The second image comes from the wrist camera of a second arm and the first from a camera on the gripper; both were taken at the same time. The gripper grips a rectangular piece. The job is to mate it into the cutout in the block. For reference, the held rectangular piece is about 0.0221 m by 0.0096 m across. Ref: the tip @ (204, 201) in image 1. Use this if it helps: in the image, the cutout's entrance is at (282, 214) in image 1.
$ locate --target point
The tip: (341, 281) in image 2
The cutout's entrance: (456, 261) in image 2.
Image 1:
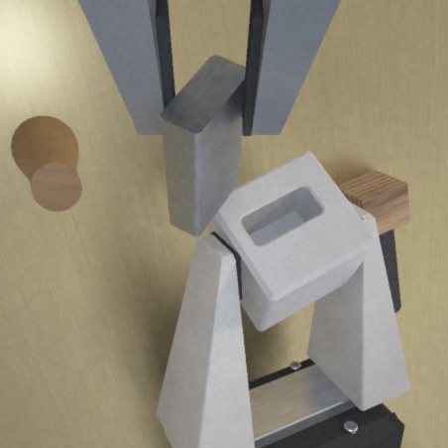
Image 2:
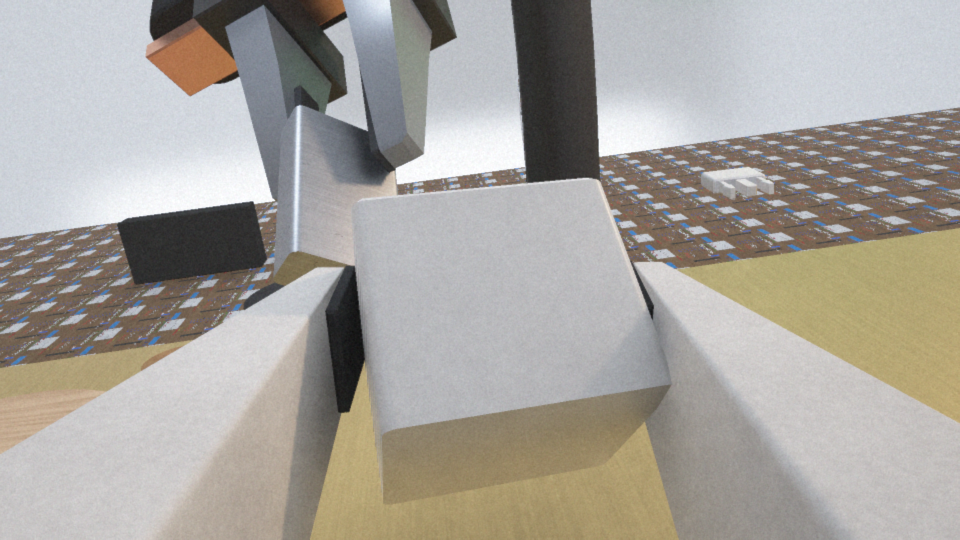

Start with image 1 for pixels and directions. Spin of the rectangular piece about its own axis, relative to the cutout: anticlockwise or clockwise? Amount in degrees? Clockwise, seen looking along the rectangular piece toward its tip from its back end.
29 degrees anticlockwise
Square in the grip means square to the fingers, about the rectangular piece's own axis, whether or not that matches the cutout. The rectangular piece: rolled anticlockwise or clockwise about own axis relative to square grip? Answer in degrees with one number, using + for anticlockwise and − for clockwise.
-31
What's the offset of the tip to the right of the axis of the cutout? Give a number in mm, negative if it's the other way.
-22
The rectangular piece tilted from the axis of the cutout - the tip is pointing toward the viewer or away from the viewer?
toward
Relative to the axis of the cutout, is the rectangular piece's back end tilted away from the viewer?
yes
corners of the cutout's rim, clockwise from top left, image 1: (238, 218), (305, 183), (325, 210), (257, 246)
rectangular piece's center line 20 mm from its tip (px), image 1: (205, 150)
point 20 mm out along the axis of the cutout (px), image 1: (293, 176)
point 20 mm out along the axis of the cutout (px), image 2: (435, 166)
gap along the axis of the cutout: 6 mm
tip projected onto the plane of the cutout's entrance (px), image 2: (345, 310)
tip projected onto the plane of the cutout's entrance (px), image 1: (204, 211)
